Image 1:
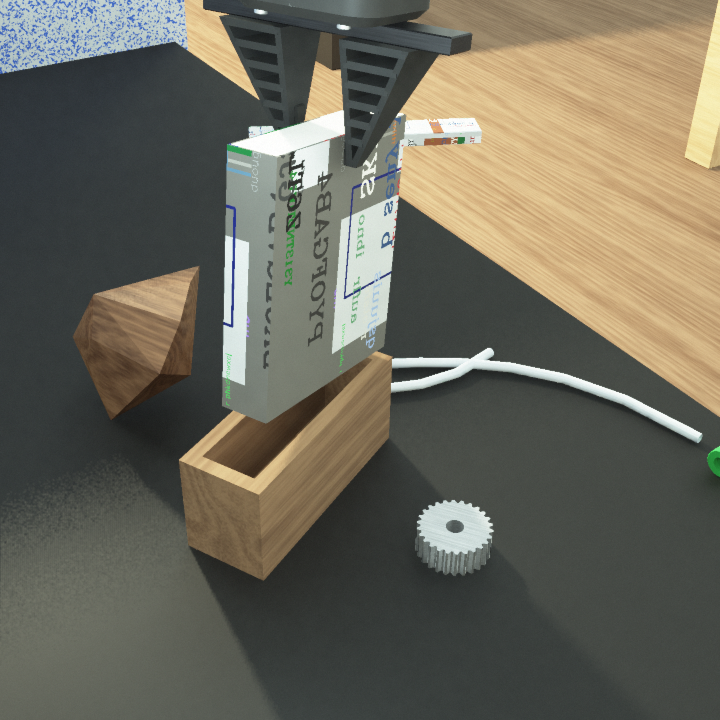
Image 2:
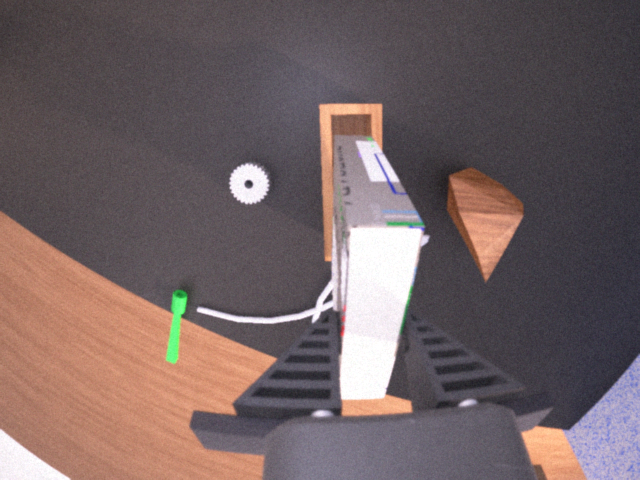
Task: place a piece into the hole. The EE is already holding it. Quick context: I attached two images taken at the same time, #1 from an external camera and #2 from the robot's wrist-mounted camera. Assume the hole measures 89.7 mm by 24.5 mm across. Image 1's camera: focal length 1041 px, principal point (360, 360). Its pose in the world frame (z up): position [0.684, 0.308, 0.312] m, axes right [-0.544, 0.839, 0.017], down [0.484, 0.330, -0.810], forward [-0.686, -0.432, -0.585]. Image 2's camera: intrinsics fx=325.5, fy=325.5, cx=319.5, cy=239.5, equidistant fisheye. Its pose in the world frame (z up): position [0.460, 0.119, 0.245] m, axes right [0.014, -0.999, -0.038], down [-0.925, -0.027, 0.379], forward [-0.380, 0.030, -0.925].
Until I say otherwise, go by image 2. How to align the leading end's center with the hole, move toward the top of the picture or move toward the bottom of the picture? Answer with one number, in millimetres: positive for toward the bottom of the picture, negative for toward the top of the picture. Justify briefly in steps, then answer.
Leading end at (350, 205), hole at (352, 186)
Gap along the axis ≈ 10.5 mm
Pushed straight in, it lands at (349, 200)
Its miss has a component of 14.6 px toward the bottom of the picture
Scale that way ≈ 1.54 px/mm
Offset = 14.6 / 1.54 = 9.5 mm
Answer: -9.5

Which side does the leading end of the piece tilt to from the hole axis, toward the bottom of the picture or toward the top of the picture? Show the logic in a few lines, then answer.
Leading end at (350, 205)
50 mm back along its center line: (358, 251)
If it were straight, that would be at (355, 236)
The difference has a component of 16.3 px toward the bottom of the picture
At about 1.99 px/mm, that's 16.3 / 1.99 = 8.2 mm
Its back end leans asin(8.2 / 50) = 9° that way, so its leading end points toward the top of the picture
Answer: Up

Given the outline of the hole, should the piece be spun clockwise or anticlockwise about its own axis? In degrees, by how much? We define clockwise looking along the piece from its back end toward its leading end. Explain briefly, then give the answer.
Across its leading end, its midline runs from (332, 205) to (367, 205)
Matched to the hole, that would run from (332, 206) to (367, 205)
So it's rolled about 2° clockwise
Answer: Anticlockwise, 2°

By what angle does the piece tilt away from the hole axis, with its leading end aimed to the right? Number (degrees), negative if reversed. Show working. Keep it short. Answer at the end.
Leading end at (350, 205)
50 mm back along its center line: (358, 251)
If it were straight, that would be at (355, 236)
The difference has a component of 3.5 px to the right
At about 2.15 px/mm, that's 3.5 / 2.15 = 1.6 mm
Its back end leans asin(1.6 / 50) = 2° that way, so its leading end points to the left
Answer: -2
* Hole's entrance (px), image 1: (292, 404)
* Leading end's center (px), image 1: (308, 374)
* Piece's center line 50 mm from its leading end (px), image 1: (315, 260)
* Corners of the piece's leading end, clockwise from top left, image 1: (222, 406), (343, 332), (384, 346), (266, 423)
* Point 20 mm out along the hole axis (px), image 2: (354, 194)
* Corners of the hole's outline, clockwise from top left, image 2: (330, 114), (371, 114), (370, 251), (334, 252)
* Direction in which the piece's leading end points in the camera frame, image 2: [0.00, -0.53, 0.85]
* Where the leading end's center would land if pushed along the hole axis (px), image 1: (308, 394)
